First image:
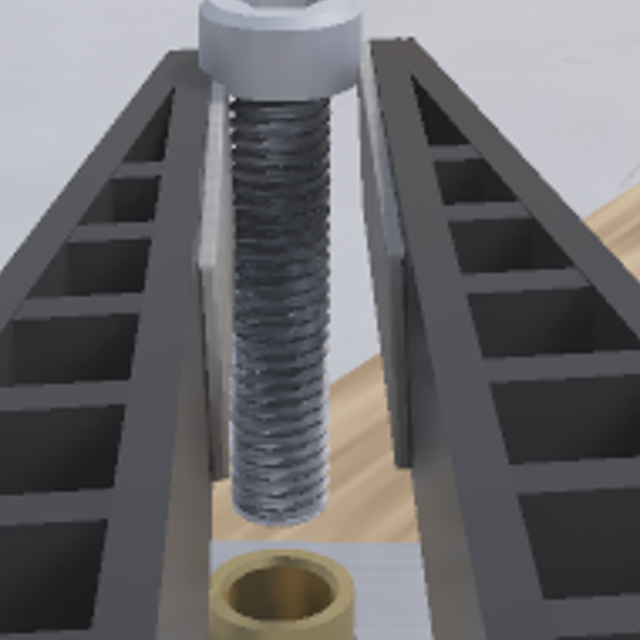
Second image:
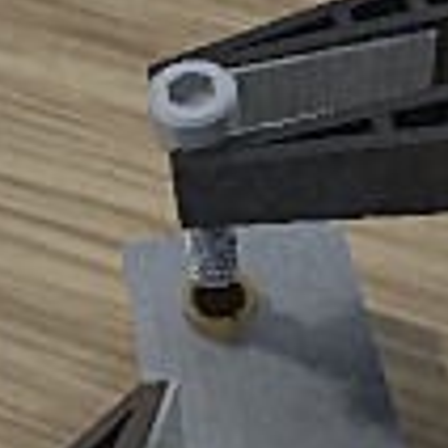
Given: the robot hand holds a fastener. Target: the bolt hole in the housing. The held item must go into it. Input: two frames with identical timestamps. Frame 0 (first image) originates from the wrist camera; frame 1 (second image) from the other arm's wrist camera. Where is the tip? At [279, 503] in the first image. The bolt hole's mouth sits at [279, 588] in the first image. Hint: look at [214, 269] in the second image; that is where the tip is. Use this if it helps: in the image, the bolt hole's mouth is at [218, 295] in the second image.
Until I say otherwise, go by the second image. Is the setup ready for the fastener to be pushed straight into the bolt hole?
Yes. It's lined up and straight, so slide it straight in.
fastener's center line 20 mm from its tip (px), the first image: [280, 269]
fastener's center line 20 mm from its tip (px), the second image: [204, 190]
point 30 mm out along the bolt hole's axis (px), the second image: [204, 179]
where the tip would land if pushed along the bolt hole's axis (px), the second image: [218, 295]
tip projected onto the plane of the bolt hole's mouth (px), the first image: [279, 587]
